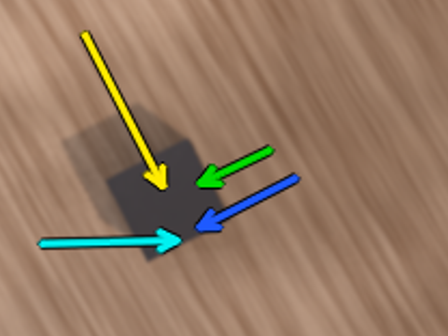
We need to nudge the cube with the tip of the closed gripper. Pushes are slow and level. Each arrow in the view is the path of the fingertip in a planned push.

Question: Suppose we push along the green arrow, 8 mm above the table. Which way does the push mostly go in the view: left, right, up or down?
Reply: left

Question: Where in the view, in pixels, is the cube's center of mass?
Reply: [170, 199]

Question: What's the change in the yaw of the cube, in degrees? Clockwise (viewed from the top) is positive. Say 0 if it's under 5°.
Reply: 0
